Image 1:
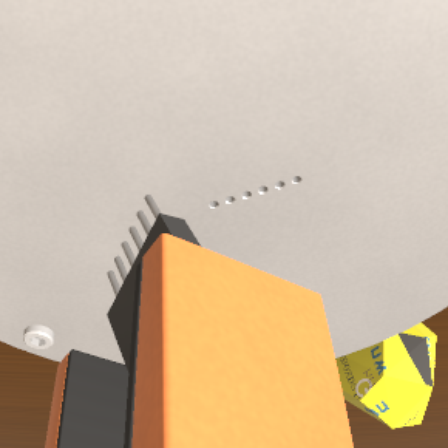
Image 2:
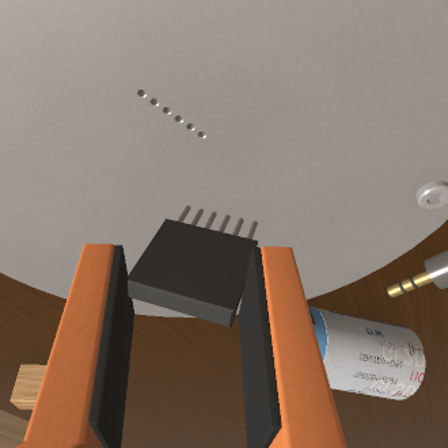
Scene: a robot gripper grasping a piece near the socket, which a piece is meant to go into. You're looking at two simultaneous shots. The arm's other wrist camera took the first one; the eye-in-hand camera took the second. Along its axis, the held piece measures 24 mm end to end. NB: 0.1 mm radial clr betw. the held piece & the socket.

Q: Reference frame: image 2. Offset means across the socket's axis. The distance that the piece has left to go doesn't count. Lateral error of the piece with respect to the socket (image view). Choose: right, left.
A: Right
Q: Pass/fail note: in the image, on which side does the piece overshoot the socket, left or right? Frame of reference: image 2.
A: Right
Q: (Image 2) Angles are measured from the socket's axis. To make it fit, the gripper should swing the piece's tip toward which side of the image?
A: Left
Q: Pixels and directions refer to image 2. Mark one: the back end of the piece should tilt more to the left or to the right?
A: right
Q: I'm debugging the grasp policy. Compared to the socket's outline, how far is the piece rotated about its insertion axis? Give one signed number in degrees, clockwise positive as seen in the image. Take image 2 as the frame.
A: -38°
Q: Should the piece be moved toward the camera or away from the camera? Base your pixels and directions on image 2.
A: toward the camera
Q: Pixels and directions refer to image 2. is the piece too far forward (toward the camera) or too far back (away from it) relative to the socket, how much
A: too far back, 15.3 mm
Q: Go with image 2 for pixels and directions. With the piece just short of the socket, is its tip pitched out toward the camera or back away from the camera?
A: Back away from the camera
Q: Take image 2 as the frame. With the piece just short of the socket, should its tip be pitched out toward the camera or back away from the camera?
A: Out toward the camera
